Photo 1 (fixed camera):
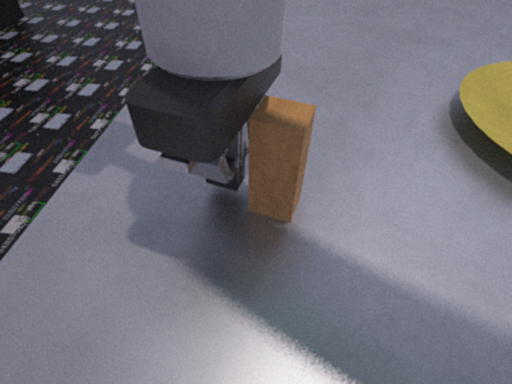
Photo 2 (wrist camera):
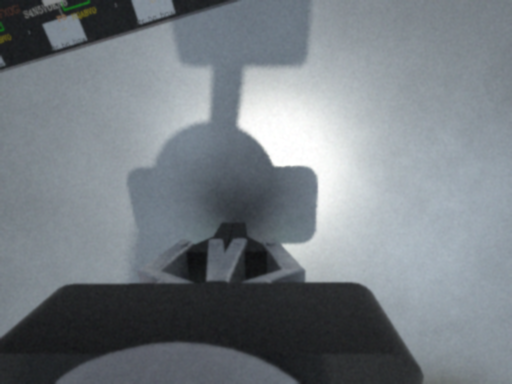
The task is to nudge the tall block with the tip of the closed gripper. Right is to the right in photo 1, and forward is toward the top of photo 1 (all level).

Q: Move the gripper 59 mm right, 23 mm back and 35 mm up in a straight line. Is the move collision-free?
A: No
